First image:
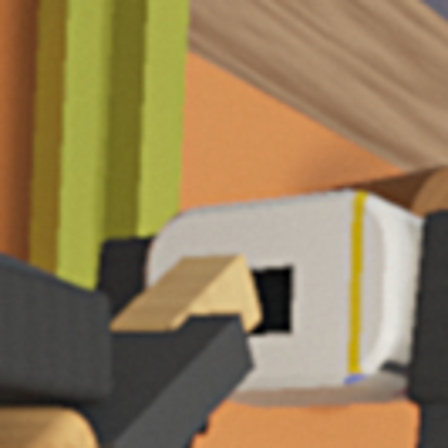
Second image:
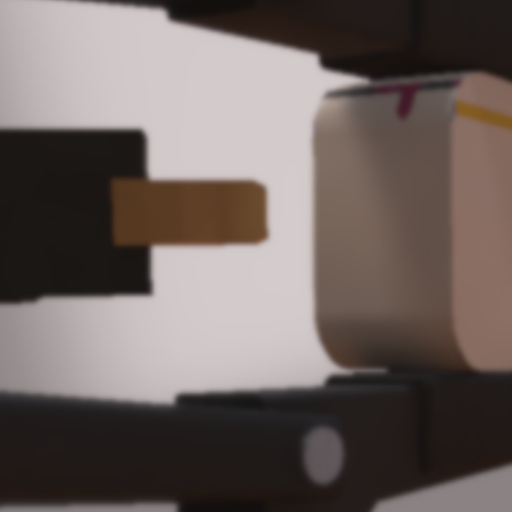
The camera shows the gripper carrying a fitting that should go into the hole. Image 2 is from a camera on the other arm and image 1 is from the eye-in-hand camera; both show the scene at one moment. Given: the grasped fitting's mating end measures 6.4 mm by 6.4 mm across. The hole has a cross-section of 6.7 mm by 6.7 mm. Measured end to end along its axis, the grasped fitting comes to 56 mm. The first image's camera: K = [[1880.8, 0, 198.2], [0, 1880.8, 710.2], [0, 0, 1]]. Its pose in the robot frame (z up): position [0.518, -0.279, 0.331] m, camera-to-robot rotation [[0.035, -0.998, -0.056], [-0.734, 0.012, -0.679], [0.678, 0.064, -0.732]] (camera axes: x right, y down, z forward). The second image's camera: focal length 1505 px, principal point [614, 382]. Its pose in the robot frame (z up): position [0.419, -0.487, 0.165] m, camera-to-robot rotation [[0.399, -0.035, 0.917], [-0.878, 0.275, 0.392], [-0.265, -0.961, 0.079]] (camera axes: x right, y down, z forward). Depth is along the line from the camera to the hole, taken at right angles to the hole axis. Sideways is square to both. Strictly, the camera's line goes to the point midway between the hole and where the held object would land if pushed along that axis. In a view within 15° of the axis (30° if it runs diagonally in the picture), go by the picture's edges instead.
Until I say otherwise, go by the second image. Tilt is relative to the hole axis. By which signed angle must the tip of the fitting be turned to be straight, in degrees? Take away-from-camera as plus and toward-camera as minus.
-35°
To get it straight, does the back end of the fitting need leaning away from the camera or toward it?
Away from the camera
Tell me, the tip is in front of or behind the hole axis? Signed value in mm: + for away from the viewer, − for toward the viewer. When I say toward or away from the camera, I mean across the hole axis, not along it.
0.3
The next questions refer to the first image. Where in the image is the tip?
[226, 281]
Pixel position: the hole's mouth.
[263, 301]
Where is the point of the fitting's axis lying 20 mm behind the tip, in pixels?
[122, 385]
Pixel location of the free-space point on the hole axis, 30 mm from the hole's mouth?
[89, 245]
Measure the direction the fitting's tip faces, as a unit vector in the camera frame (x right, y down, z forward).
[0.46, -0.59, 0.66]
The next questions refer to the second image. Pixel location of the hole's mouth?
[354, 228]
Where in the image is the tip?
[267, 212]
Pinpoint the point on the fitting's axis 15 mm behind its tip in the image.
[115, 214]
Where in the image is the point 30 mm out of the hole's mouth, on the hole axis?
[119, 238]
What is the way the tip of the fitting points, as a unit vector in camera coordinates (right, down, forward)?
[0.98, -0.03, 0.20]
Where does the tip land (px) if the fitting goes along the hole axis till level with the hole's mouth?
[354, 208]
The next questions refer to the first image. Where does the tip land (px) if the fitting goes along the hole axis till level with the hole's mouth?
[281, 299]
